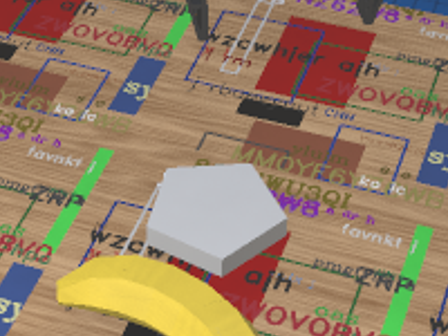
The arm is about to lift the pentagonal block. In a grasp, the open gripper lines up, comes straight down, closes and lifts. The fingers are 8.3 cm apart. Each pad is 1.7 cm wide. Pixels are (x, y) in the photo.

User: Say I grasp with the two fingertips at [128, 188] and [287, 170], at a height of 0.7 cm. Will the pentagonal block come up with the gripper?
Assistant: Yes
